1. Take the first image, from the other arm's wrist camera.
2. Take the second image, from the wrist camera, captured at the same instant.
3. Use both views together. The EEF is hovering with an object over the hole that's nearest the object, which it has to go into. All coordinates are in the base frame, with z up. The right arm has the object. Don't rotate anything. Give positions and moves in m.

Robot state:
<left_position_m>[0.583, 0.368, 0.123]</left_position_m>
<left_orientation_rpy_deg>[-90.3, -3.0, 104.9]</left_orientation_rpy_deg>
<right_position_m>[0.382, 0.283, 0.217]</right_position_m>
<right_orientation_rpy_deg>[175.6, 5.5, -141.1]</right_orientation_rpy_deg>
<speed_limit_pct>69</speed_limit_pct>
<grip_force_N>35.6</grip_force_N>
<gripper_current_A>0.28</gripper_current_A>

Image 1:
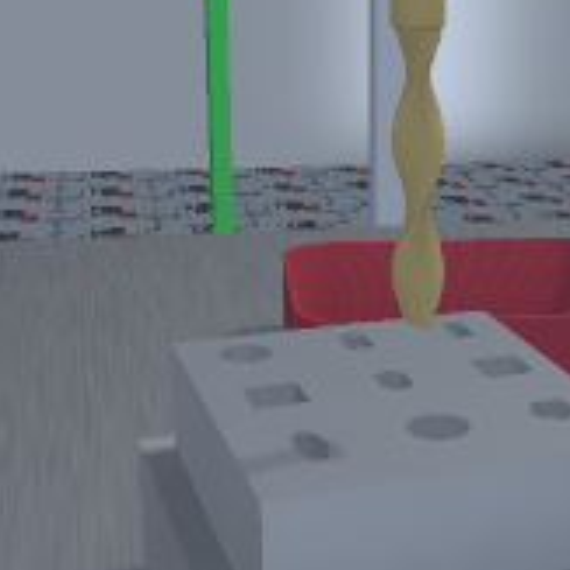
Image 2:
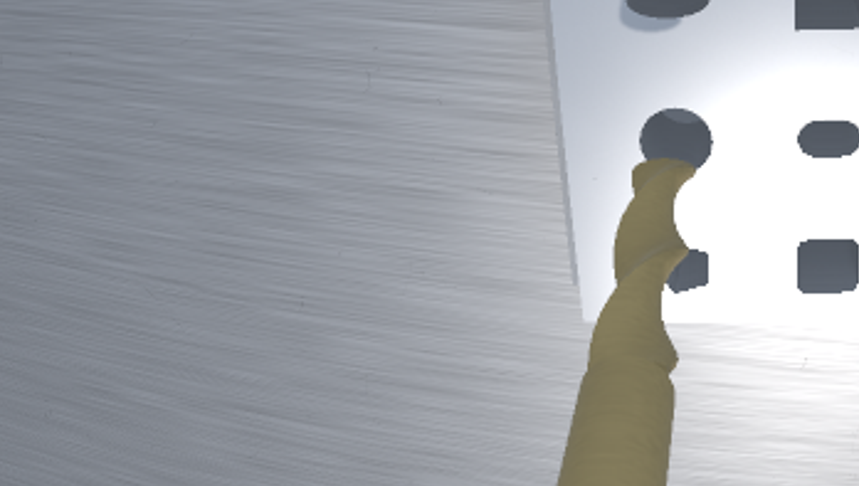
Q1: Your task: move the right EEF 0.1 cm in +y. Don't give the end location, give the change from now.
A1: [0.000, 0.001, 0.000]

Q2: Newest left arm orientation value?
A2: [-90.3, -3.0, 104.9]
